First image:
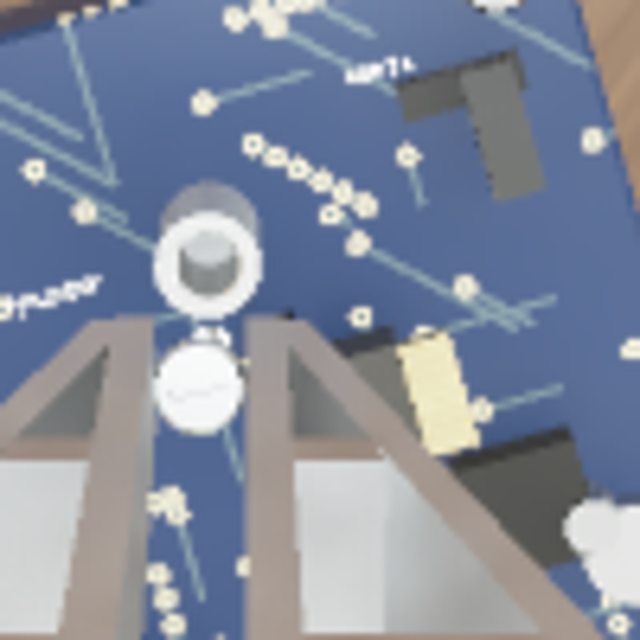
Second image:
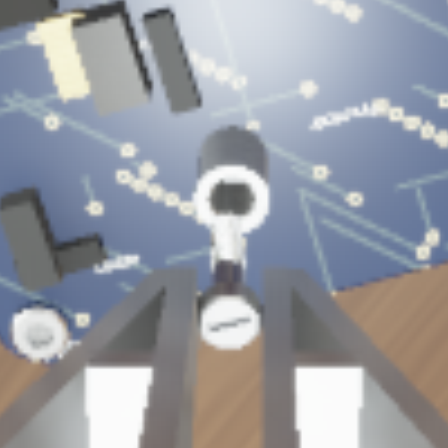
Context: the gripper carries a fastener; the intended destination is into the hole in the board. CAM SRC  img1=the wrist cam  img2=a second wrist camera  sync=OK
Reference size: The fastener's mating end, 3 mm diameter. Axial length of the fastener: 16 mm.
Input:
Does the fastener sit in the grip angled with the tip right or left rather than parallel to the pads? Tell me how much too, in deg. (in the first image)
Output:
right, 2.0°

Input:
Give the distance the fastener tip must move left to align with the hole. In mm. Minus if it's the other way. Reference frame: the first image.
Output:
0.4

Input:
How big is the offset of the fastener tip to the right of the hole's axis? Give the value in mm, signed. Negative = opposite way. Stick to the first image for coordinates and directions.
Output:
0.4

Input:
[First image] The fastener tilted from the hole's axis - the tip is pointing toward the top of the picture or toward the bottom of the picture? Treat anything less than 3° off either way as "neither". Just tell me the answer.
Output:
down

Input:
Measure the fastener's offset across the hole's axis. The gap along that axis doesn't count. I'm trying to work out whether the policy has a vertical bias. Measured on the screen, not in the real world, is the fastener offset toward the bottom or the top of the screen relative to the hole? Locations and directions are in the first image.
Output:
Bottom
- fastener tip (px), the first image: (210, 348)
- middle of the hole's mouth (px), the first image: (207, 266)
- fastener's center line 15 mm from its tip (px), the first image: (199, 385)
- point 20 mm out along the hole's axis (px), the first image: (202, 342)
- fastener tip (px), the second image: (226, 224)
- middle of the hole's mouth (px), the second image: (232, 200)
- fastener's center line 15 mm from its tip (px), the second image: (229, 317)
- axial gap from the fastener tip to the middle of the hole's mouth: 11.7 mm
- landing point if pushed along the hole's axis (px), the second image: (227, 175)
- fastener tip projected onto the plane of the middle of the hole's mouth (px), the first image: (213, 303)
